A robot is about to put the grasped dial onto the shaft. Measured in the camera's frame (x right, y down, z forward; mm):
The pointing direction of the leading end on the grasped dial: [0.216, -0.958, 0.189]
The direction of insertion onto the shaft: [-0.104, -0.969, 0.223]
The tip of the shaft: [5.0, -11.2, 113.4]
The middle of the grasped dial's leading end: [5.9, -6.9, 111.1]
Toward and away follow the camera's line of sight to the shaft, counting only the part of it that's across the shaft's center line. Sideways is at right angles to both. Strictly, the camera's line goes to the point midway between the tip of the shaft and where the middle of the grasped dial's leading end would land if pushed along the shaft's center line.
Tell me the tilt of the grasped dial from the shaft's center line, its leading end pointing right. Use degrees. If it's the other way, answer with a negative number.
19
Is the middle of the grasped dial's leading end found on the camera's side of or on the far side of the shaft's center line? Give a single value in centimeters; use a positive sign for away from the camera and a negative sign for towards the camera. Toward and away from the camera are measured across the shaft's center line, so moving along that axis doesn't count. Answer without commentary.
-0.1
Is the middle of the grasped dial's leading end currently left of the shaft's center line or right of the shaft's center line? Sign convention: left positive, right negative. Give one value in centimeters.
-0.1
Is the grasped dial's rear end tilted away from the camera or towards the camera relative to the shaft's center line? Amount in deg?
0°
